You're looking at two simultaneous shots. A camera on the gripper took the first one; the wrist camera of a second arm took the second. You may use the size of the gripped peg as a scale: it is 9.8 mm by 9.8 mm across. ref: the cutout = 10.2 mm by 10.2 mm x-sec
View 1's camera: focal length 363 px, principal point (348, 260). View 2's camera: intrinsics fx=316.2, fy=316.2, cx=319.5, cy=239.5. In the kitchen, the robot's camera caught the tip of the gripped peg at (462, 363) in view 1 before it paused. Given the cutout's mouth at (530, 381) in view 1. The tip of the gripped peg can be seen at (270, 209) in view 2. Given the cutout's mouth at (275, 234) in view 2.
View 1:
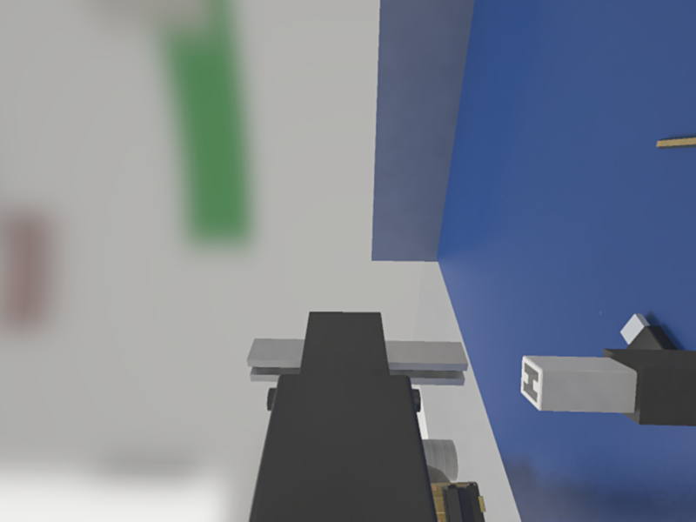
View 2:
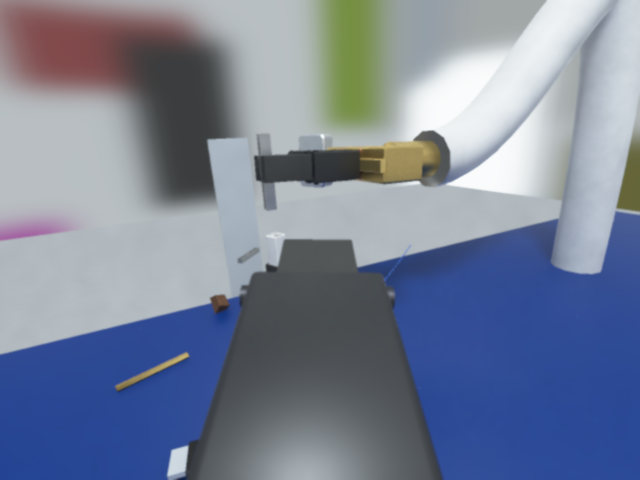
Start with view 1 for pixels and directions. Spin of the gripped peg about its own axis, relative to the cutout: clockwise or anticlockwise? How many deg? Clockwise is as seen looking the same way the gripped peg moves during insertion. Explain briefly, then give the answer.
Across its tip, its midline runs from (458, 352) to (466, 375)
Matched to the cutout, that would run from (458, 358) to (466, 369)
So it's rolled about 26° clockwise
Answer: 26 degrees clockwise
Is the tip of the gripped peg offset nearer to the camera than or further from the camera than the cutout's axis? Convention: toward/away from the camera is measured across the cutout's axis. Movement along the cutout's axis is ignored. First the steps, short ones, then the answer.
View 1: tip at (462, 363), cutout at (530, 381)
View 2: tip at (270, 209), cutout at (275, 234)
Let g be the gap along the axis, d the offset away from view 1's camera, and s the offset downward in view 1
s ≈ -5.3 mm
In view 1 it looks 19.5 mm out along the axis: 0.91 g + 0.41 d + 0.01 s = 19.5
In view 2 it looks 25.1 mm out along the axis: 0.96 g - 0.26 d - 0.12 s = 25.1
Solving: g = 24.0 mm, d = -5.5 mm
Answer: nearer
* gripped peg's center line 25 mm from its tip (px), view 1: (385, 362)
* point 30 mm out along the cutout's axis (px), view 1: (440, 379)
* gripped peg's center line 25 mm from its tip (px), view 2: (267, 183)
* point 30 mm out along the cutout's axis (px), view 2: (272, 204)
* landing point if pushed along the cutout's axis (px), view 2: (272, 233)
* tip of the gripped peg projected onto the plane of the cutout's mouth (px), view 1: (536, 365)
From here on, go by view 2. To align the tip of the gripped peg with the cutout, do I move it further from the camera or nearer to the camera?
nearer
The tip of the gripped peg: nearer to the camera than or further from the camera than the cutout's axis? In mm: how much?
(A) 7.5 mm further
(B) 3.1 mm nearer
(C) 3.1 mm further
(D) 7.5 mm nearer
A
